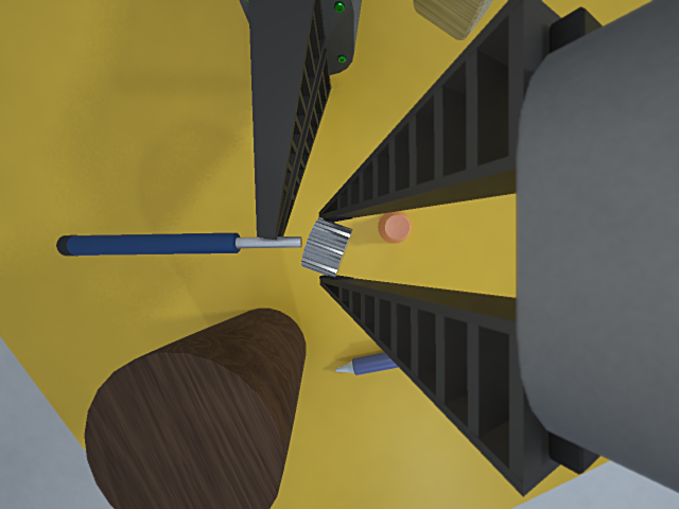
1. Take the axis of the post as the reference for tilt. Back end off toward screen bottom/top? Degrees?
Toward screen bottom, 21°
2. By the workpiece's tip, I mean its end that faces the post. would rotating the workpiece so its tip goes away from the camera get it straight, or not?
no
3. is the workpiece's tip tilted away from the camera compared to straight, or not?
yes
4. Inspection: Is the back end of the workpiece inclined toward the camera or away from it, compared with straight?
The back end is inclined 2° toward the camera.
